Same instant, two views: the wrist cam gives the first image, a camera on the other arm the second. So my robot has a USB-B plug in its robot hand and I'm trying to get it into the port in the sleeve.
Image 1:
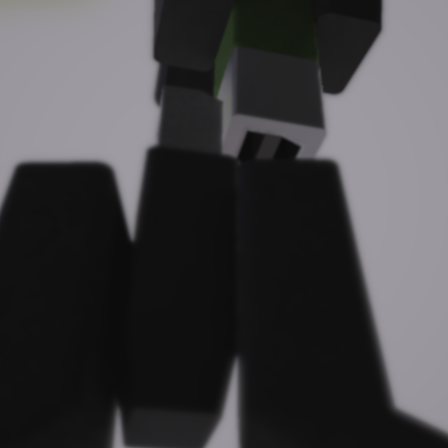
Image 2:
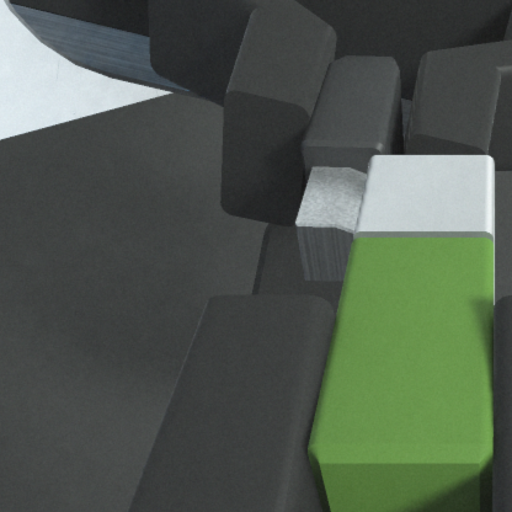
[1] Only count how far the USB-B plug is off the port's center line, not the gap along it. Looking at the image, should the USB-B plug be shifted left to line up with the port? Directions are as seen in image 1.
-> No
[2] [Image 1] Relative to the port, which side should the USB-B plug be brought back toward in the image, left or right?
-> Right
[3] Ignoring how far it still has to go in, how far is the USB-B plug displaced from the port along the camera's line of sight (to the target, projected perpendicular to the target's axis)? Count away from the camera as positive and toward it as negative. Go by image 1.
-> -8.6 mm
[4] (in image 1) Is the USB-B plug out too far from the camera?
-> No
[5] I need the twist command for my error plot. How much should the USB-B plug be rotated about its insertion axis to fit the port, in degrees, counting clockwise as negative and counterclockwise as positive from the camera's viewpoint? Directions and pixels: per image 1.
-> -2°
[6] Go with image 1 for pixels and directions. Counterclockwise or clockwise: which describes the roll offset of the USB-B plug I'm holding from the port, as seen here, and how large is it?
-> Counterclockwise, 2°.
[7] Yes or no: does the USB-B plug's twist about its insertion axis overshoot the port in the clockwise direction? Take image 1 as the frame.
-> No
